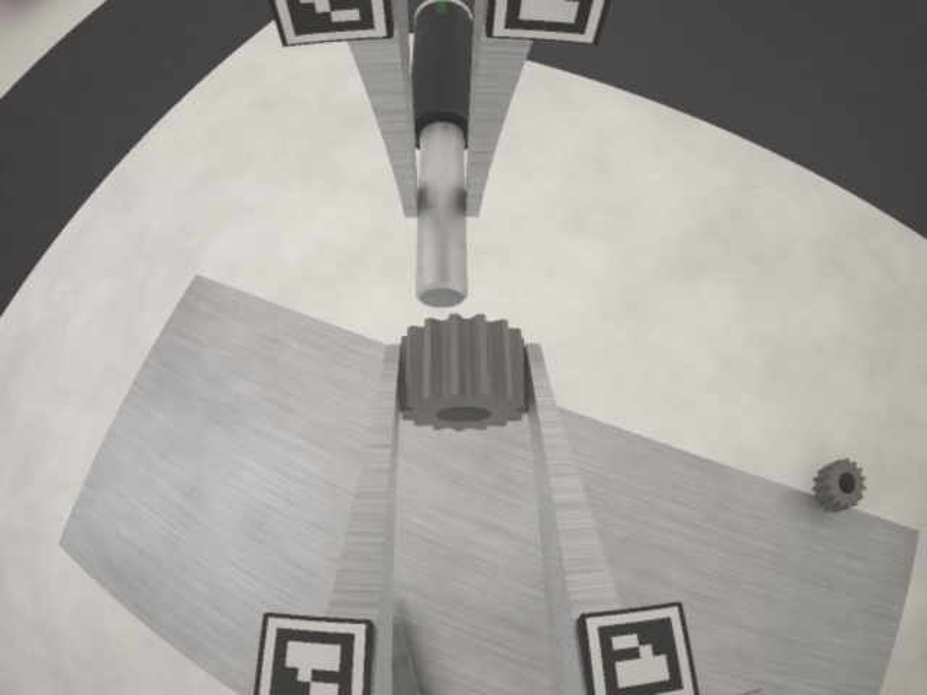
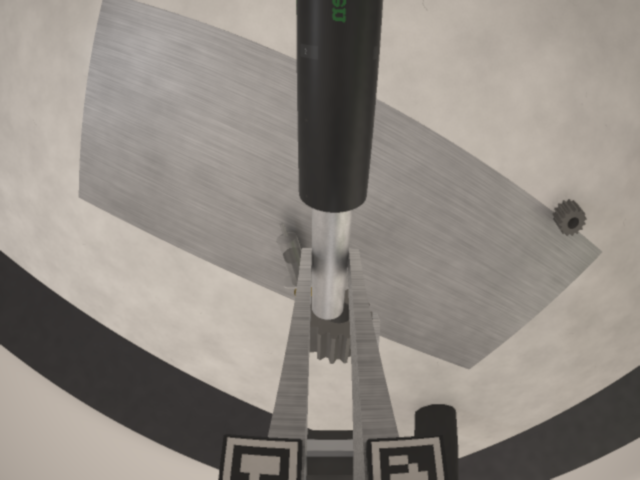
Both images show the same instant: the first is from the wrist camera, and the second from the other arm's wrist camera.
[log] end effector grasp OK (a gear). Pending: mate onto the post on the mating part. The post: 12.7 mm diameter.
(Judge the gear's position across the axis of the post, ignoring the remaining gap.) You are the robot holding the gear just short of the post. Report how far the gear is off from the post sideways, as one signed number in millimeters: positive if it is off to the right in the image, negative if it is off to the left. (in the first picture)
+4.9 mm
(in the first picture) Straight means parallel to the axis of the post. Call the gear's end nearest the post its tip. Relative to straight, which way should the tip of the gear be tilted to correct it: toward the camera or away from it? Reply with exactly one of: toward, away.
toward
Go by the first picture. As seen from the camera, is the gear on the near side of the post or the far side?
far
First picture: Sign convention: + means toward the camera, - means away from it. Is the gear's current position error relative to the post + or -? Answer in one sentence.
The error is -.
